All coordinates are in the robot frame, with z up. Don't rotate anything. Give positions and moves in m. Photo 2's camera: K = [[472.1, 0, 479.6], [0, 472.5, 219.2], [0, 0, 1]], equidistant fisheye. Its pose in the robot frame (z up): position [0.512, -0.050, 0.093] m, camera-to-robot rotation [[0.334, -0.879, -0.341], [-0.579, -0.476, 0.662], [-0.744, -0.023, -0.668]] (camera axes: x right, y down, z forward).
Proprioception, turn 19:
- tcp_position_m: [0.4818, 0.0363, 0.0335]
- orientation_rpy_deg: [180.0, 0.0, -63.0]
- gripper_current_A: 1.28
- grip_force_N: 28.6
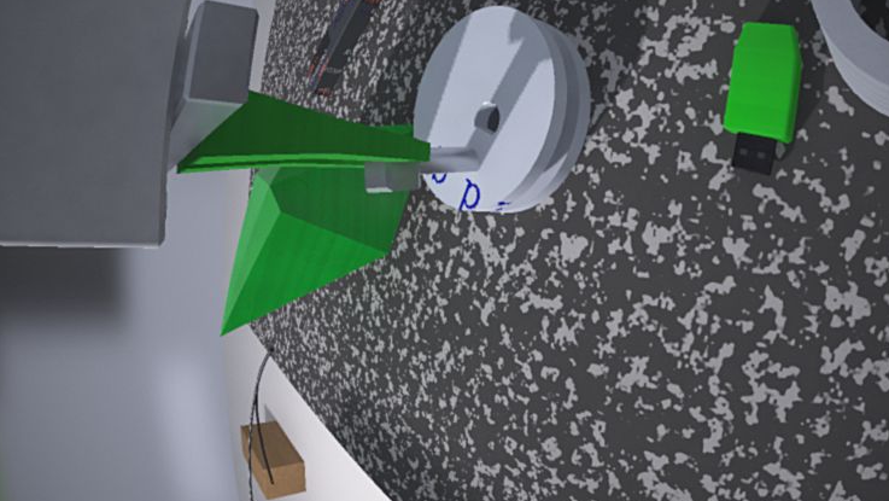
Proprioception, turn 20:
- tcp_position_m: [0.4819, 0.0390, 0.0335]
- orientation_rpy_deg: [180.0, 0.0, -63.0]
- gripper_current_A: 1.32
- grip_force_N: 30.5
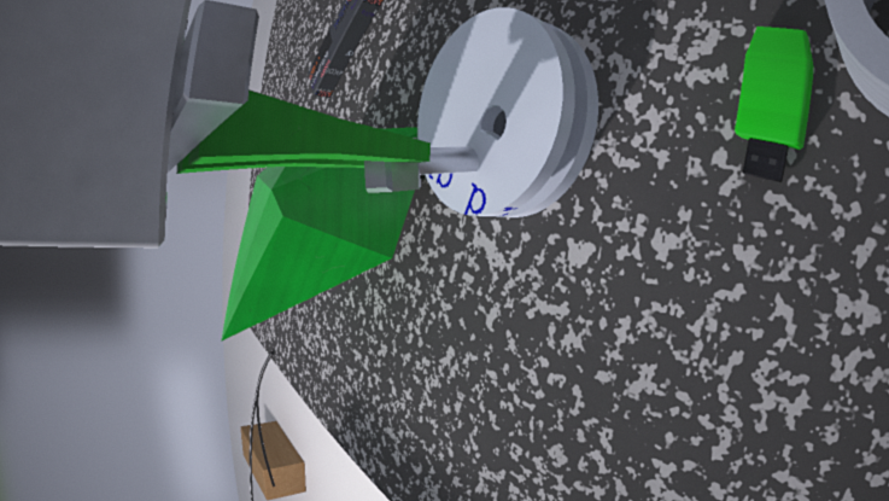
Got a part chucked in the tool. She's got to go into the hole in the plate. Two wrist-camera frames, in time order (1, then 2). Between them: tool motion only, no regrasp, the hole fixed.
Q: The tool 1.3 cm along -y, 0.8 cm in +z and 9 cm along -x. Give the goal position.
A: [0.3919, 0.0260, 0.0415]

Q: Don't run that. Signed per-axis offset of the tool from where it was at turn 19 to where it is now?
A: [0.0001, 0.0027, 0.0000]

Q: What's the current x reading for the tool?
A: 0.4819 m
